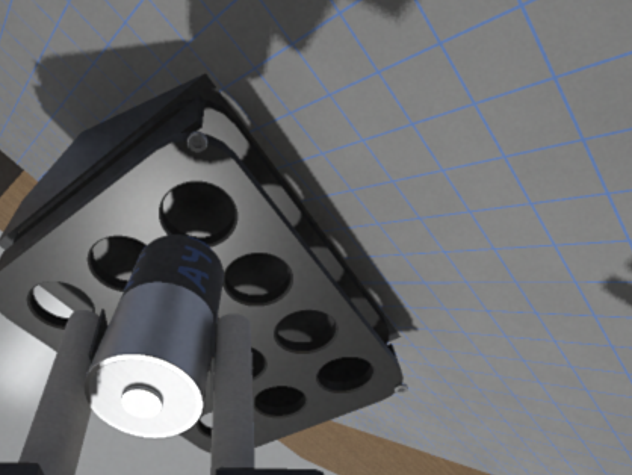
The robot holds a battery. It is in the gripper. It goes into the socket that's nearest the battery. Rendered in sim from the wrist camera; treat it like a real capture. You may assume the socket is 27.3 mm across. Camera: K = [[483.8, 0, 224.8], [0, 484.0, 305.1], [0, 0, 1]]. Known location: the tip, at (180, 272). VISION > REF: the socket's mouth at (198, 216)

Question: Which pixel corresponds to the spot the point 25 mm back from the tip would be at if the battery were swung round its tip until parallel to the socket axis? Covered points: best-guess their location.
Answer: (172, 333)
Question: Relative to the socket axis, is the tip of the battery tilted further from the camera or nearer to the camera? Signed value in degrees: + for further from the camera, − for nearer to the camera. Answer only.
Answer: 6
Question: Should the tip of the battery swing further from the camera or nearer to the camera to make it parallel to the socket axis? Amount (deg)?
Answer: nearer, 6°
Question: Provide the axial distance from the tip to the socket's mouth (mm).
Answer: 39.9 mm
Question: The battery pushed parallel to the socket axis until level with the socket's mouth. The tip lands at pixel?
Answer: (189, 201)
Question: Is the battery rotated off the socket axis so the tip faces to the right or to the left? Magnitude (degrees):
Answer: right, 5°
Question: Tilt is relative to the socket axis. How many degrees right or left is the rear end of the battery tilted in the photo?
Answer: 5° left.
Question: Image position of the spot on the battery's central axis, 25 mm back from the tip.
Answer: (164, 326)
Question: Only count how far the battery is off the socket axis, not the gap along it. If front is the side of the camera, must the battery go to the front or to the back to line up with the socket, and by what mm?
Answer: To the back, 5.9 mm.
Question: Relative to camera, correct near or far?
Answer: Far
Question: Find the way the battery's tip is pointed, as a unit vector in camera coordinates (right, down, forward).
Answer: [0.09, -0.60, 0.79]
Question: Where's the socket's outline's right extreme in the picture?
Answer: (234, 221)
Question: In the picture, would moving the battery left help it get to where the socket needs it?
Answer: No
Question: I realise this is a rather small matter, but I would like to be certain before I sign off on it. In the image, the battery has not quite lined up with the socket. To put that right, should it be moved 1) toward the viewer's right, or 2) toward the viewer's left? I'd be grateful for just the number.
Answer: 1
